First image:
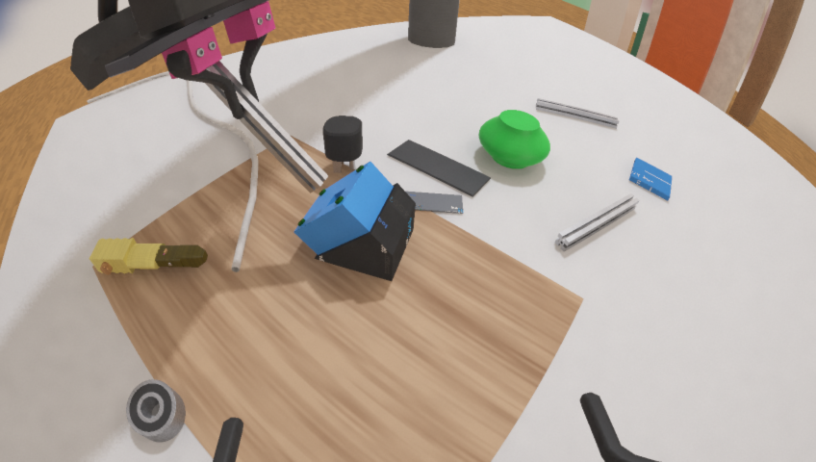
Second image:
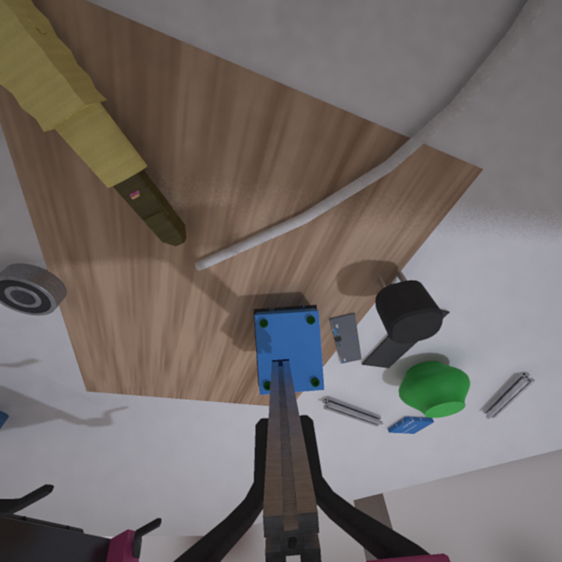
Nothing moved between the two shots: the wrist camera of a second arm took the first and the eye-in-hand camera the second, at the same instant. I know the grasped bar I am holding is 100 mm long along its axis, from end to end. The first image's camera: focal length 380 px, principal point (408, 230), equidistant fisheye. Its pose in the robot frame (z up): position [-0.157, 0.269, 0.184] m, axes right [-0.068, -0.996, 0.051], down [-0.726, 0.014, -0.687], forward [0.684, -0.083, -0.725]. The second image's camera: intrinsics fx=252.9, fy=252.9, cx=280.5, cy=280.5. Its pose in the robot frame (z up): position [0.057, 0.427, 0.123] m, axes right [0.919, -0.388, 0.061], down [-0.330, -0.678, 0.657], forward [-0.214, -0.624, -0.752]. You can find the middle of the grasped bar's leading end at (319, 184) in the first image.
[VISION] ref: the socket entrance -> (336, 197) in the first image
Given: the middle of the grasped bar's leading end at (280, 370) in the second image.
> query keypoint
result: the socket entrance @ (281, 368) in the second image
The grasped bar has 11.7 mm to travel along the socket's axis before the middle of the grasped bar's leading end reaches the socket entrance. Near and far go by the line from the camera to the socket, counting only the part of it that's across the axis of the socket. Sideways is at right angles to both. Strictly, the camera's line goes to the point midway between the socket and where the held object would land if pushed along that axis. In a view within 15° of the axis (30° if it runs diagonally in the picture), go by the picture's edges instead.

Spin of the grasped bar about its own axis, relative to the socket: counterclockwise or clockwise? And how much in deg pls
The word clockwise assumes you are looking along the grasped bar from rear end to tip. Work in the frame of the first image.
0°
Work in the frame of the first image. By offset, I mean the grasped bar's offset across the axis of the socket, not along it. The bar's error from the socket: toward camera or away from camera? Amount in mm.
Away from camera, 2 mm.
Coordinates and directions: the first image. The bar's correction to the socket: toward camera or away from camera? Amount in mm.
Toward camera, 2 mm.
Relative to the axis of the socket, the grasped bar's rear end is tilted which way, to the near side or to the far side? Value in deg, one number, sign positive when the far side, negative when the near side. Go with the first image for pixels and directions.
0
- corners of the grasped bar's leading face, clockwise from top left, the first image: (318, 182), (328, 175), (320, 186), (310, 193)
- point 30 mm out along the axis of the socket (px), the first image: (299, 159)
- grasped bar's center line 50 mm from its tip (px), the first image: (258, 121)
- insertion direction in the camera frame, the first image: [0.62, 0.67, 0.41]
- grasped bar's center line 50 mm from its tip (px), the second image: (283, 411)
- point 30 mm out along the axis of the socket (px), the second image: (282, 386)
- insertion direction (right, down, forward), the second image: [-0.02, 0.04, 1.00]
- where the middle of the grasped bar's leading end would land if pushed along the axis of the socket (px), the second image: (280, 364)
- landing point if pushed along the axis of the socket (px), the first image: (333, 199)
